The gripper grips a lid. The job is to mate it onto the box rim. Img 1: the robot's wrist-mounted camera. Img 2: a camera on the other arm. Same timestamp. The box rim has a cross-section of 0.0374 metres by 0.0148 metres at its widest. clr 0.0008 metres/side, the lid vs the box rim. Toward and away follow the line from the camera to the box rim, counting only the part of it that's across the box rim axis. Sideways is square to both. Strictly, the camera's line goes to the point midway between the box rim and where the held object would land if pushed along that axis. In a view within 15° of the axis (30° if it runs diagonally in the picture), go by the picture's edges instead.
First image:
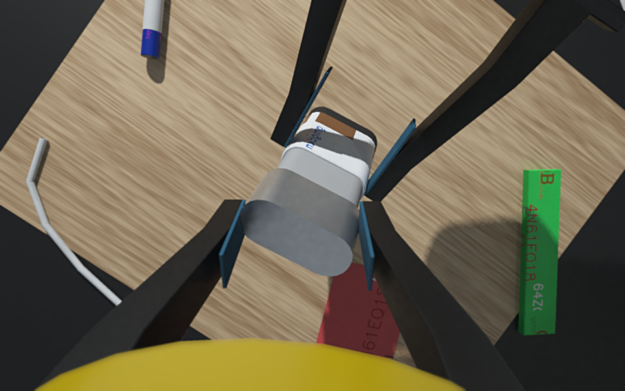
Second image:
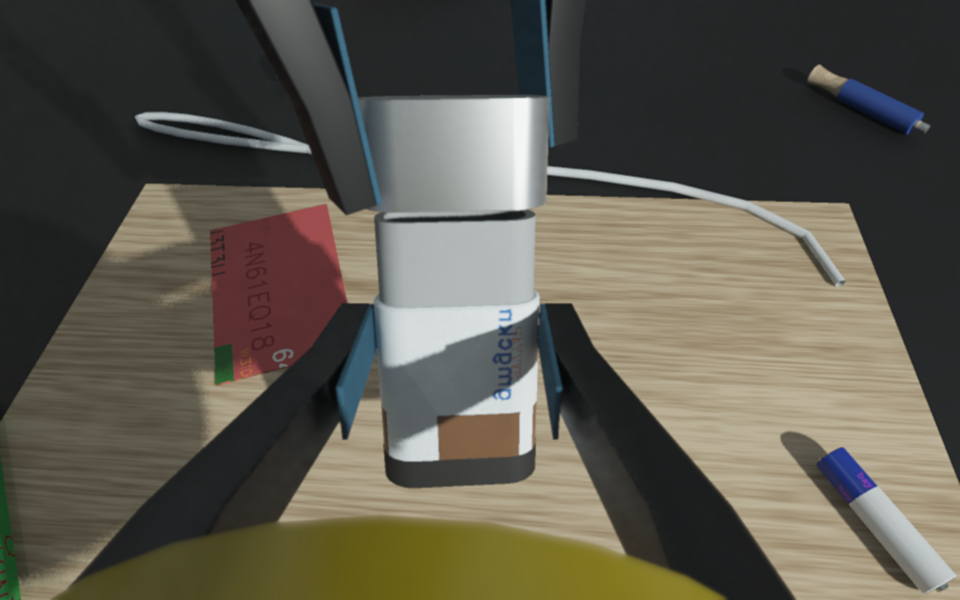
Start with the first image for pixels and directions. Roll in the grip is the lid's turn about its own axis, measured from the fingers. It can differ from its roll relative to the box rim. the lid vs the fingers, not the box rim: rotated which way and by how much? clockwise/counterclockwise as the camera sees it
clockwise, 24°

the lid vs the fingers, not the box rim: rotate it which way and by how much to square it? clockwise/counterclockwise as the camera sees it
counterclockwise, 24°
